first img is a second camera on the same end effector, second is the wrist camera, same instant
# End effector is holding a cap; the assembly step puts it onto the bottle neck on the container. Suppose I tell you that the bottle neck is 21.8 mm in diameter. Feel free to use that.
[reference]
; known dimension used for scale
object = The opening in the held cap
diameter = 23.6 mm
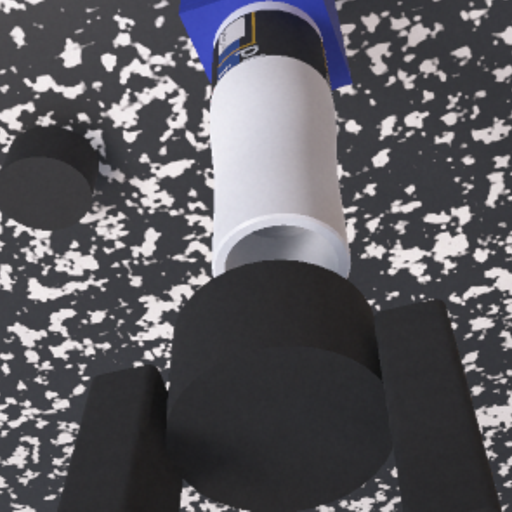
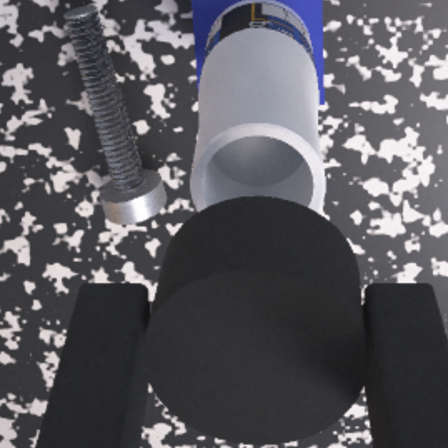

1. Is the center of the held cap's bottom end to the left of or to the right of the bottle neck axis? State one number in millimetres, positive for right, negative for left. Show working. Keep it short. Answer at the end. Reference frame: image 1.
Leading end at (275, 340), bottle neck at (281, 268)
Gap along the axis ≈ 17.5 mm
Pushed straight on, it lands at (270, 247)
Its miss has a component of 9.9 px left
Scale that way ≈ 6.46 px/mm
Offset = 9.9 / 6.46 = 1.5 mm
Answer: -1.5

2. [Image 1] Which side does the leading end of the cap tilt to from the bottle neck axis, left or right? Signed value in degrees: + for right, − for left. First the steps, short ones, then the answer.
Leading end at (275, 340)
10 mm back along its center line: (279, 399)
If it were straight, that would be at (278, 404)
The difference has a component of 2.1 px right
At about 8.01 px/mm, that's 2.1 / 8.01 = 0.3 mm
Its back end leans asin(0.3 / 10) = 2° that way, so its leading end points left
Answer: -2

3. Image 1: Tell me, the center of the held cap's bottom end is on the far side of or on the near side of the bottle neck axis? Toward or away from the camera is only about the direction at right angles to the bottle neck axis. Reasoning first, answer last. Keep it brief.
Image 1: leading end at (275, 340), bottle neck at (281, 268)
Image 2: leading end at (260, 278), bottle neck at (257, 186)
Let g be the gap along the axis, d the offset away from image 1's camera, and s the offset to the right in image 1
s ≈ -1.5 mm
In image 1 it looks 9.3 mm out along the axis: 0.71 g + 0.7 d + 0.01 s = 9.3
In image 2 it looks 12.5 mm out along the axis: 0.48 g - 0.85 d - 0.2 s = 12.5
Solving: g = 17.5 mm, d = -4.5 mm
Answer: near side

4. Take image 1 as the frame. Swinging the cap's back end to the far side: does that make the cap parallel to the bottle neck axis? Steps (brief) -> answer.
Leading end at (275, 340)
10 mm back along its center line: (279, 399)
If it were straight, that would be at (278, 404)
The difference has a component of 4.9 px to the near side
At about 5.2 px/mm, that's 4.9 / 5.2 = 0.9 mm
Its back end leans asin(0.9 / 10) = 5° that way, so its leading end points to the far side
Answer: yes
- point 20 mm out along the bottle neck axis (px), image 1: (288, 376)
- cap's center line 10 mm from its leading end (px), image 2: (256, 330)
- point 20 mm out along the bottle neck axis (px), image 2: (257, 259)
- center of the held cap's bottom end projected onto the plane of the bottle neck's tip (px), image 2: (260, 212)
